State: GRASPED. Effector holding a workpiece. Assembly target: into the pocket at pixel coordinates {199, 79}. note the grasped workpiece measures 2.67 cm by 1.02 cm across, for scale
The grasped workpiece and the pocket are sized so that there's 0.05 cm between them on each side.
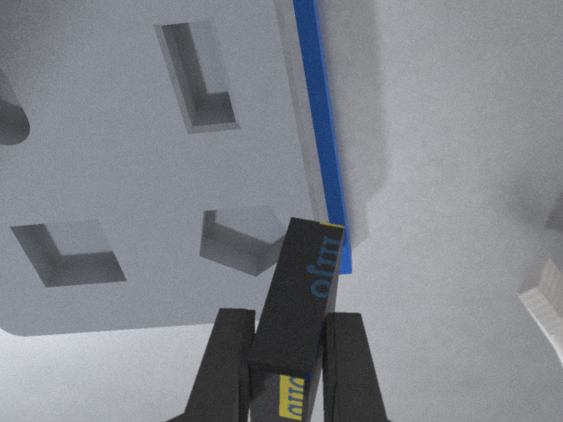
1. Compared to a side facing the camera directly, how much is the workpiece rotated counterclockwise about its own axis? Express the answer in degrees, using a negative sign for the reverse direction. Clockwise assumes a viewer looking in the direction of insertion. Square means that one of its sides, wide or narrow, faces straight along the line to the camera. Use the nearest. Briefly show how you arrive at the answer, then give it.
Across its leading end, its midline runs from (294, 259) to (335, 266)
Square to the camera, that would run from (295, 257) to (335, 268)
So it's rolled about 6° counterclockwise
Final answer: 6

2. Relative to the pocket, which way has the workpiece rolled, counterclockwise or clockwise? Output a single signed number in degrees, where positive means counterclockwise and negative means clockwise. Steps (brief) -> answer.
Across its leading end, its midline runs from (294, 259) to (335, 266)
Matched to the pocket, that would run from (295, 261) to (335, 264)
So it's rolled about 11° clockwise
Final answer: -11

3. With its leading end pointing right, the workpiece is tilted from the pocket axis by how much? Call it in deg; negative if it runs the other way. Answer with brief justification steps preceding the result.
Leading end at (315, 263)
30 mm back along its center line: (281, 394)
If it were straight, that would be at (312, 391)
The difference has a component of 28.5 px left
At about 5.8 px/mm, that's 28.5 / 5.8 = 4.9 mm
Its rear end leans asin(4.9 / 30) = 9° that way, so its leading end points right
Final answer: 9

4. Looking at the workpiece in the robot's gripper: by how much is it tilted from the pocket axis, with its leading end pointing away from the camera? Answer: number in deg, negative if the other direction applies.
-5

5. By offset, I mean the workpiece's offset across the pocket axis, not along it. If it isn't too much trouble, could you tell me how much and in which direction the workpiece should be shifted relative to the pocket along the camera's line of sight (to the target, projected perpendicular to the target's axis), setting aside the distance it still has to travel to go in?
9.7 mm toward the camera

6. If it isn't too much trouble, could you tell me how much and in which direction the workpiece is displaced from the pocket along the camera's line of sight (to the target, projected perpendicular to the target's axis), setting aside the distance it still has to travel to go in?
9.7 mm away from the camera

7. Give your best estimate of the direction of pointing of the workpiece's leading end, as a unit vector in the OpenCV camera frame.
[0.19, -0.72, 0.67]

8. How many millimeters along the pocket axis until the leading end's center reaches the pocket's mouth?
45.1 mm

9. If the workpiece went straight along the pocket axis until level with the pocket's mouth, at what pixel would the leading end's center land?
(318, 131)

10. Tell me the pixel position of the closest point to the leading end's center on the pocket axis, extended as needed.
(166, 207)
